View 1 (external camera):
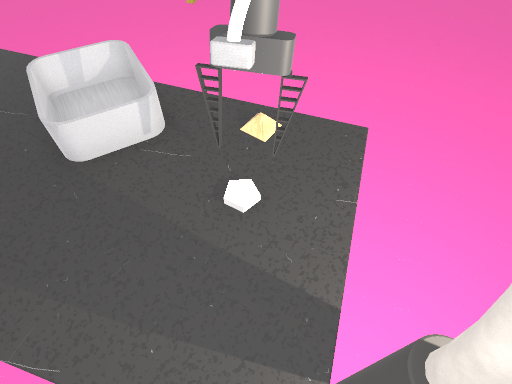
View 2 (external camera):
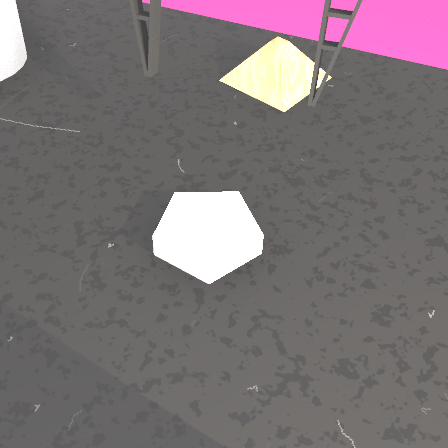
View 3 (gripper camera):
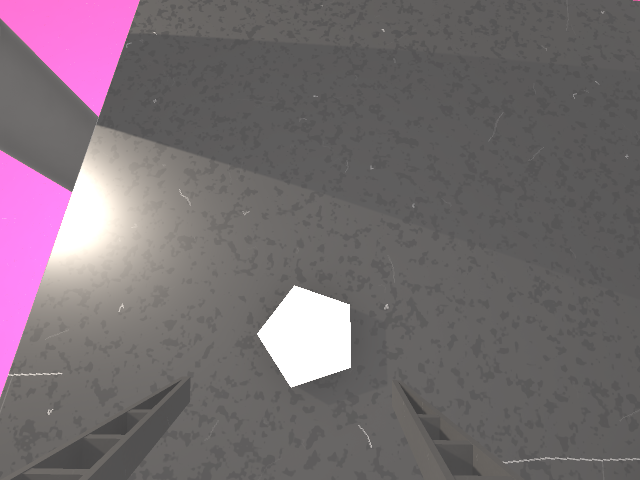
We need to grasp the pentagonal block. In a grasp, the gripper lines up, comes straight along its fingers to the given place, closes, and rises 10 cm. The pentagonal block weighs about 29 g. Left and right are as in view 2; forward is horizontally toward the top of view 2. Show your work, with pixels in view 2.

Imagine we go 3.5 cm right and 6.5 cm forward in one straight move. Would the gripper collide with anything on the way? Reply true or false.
Path of the gripper's tip: [230, 88] to [292, 24]
Height above the table: 8.7 cm to 8.7 cm
Nothing is in the way.
Answer: false
